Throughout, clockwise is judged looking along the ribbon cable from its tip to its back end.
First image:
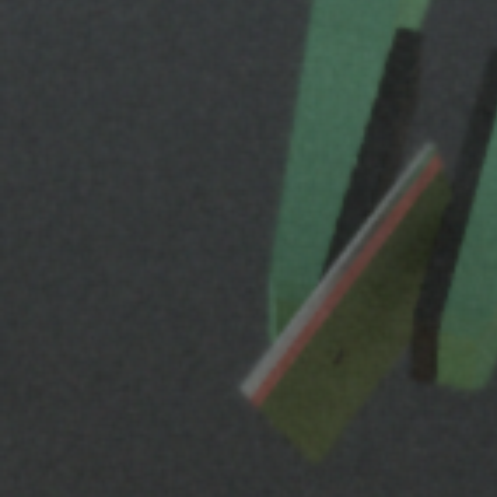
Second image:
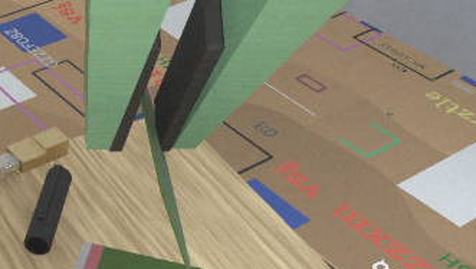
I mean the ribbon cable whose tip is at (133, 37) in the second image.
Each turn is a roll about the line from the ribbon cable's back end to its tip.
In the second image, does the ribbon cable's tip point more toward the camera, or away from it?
away
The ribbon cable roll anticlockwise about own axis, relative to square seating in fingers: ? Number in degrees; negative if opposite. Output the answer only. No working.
-24
